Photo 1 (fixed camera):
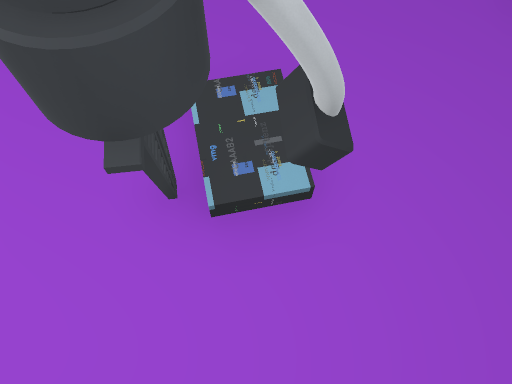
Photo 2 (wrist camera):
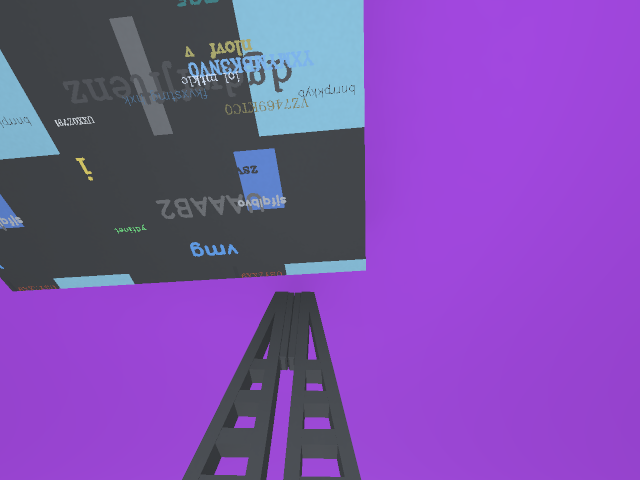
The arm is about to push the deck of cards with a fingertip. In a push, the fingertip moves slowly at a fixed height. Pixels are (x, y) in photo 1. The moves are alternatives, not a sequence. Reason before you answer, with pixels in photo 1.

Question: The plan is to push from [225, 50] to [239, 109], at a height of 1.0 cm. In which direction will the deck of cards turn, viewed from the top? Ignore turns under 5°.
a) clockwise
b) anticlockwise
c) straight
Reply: Center of mass: [247, 139]
Looking along the push, its line passes 0.1 cm right of the center of mass.
That leaves almost no lever to turn it.
Answer: c

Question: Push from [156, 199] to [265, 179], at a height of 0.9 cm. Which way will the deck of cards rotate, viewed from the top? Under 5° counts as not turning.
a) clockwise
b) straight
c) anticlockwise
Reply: Center of mass: [247, 139]
Looking along the push, its line passes 3.3 cm right of the center of mass.
Pushing on the right turns it counterclockwise.
Answer: c

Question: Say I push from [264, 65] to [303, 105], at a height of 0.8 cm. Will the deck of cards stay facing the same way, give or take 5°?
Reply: Center of mass: [247, 139]
Looking along the push, its line passes 5.1 cm left of the center of mass.
Pushing on the left turns it clockwise.
Answer: No

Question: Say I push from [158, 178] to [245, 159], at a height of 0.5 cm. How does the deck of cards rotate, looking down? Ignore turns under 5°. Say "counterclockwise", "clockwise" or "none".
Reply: Center of mass: [247, 139]
Looking along the push, its line passes 1.2 cm right of the center of mass.
Pushing on the right turns it counterclockwise.
Answer: counterclockwise

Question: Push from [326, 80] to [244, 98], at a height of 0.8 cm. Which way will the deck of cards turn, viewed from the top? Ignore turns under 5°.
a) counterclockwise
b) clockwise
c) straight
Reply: Center of mass: [247, 139]
Looking along the push, its line passes 3.6 cm right of the center of mass.
Pushing on the right turns it counterclockwise.
Answer: a

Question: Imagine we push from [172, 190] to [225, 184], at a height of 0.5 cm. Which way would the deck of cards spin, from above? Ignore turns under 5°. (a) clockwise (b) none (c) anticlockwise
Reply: Center of mass: [247, 139]
Looking along the push, its line passes 3.1 cm right of the center of mass.
Pushing on the right turns it counterclockwise.
Answer: c

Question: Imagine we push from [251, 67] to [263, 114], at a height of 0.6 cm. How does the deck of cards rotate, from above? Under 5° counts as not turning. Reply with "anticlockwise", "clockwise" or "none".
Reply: Center of mass: [247, 139]
Looking along the push, its line passes 1.6 cm left of the center of mass.
Pushing on the left turns it clockwise.
Answer: clockwise

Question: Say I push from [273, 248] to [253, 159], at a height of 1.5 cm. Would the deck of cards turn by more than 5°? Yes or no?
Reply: Center of mass: [247, 139]
The line of the push goes through the center of mass.
That leaves almost no lever to turn it.
Answer: No
